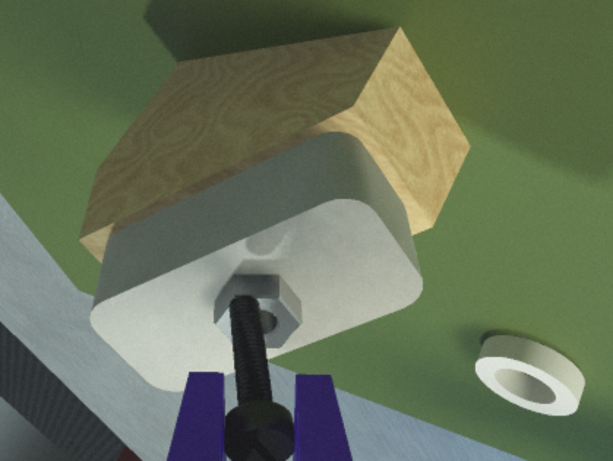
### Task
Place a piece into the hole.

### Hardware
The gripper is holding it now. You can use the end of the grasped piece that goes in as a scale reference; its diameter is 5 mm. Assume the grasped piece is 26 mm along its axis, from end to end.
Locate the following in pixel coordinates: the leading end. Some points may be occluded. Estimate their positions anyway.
(244,305)
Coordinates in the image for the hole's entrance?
(257,324)
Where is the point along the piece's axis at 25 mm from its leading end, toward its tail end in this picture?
(260,443)
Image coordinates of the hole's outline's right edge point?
(276,324)
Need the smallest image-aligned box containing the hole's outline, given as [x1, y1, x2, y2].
[238, 311, 276, 337]
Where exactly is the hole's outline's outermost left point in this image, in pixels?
(238,323)
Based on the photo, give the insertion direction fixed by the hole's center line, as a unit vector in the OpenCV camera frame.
[0.06, -0.56, 0.83]
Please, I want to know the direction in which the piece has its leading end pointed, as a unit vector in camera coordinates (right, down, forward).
[-0.03, -0.53, 0.85]
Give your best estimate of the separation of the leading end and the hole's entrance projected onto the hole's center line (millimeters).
2.4 mm
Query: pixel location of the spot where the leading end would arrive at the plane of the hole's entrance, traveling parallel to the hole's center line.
(244,293)
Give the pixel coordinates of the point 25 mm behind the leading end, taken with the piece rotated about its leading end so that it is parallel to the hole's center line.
(241,447)
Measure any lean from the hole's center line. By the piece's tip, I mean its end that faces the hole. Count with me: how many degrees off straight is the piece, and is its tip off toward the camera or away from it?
2 degrees, away from the camera.
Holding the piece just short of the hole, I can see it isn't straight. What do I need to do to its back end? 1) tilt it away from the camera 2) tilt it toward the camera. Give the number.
1
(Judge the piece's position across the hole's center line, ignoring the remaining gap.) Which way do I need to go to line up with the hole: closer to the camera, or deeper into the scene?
Deeper into the scene.
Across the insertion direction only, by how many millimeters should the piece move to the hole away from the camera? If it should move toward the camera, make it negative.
+7.1 mm
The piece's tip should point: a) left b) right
b
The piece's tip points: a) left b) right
a
